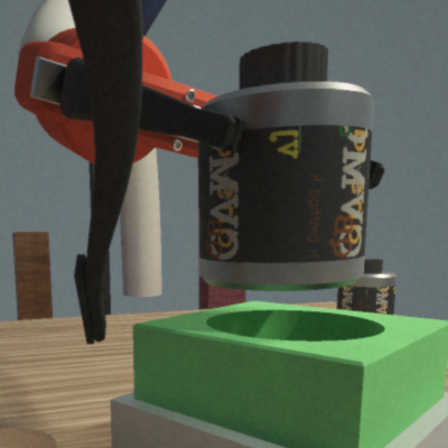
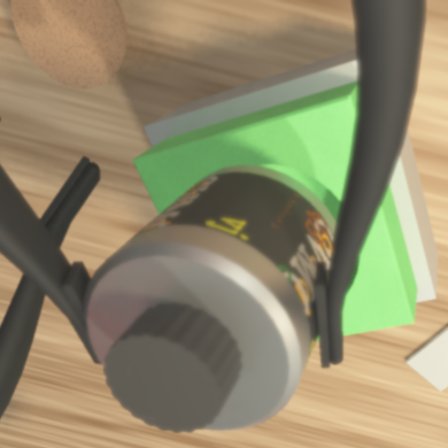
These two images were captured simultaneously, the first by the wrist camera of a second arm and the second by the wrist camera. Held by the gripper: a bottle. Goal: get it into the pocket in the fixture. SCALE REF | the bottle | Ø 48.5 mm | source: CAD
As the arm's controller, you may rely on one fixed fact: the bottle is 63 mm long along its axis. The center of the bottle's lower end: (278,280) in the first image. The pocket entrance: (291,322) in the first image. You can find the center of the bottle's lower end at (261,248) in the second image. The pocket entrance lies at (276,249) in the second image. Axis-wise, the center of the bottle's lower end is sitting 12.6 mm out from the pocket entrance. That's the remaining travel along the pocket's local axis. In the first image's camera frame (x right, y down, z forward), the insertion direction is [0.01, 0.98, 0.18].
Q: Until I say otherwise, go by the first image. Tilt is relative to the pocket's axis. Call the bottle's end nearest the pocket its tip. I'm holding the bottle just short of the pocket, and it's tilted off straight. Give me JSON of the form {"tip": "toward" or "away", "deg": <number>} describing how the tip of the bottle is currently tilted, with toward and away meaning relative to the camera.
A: {"tip": "away", "deg": 2.3}
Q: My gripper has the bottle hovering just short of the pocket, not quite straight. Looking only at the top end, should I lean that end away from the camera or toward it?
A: Away from the camera.
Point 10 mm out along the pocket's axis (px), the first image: (292,290)
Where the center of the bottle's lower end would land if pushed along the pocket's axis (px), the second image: (273,230)
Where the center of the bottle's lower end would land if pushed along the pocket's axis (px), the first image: (276,320)
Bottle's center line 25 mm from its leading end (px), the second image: (230,291)
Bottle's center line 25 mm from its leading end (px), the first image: (280,196)
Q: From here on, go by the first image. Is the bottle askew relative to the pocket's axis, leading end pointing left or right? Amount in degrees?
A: 0.8° right
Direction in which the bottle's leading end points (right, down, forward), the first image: [0.03, 0.98, 0.22]
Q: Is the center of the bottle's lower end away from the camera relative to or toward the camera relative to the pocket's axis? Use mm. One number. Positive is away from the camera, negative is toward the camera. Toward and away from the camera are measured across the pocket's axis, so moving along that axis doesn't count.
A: 4.0
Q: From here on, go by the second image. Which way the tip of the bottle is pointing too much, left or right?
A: It points too much to the right.
